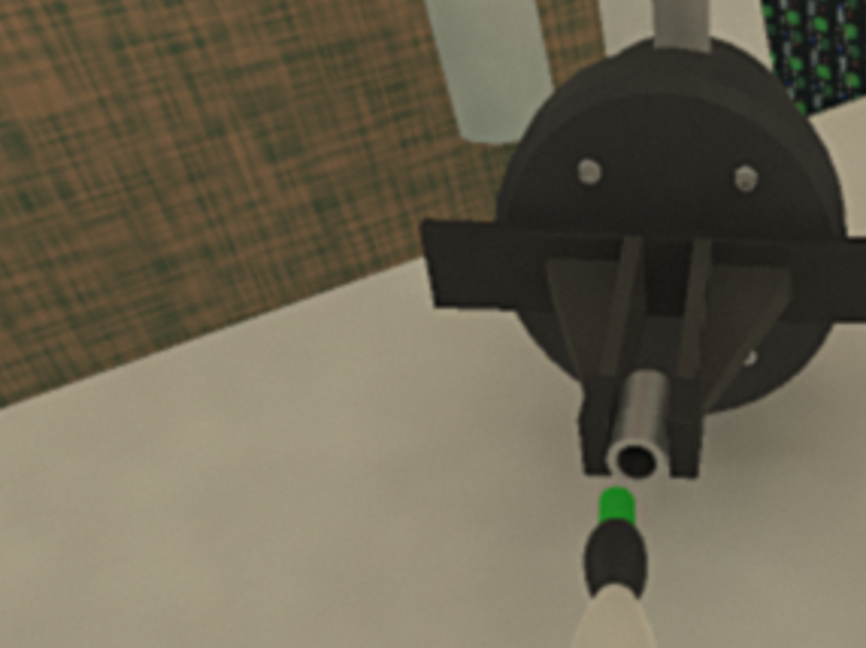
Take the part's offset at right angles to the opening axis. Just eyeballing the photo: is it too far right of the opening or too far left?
It's too far left.
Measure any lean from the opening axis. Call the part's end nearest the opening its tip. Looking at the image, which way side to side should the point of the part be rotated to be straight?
Right
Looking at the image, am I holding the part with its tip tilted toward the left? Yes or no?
Yes
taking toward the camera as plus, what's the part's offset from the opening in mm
+3 mm
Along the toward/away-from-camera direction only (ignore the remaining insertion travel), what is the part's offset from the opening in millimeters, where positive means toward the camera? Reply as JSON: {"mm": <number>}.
{"mm": 3}
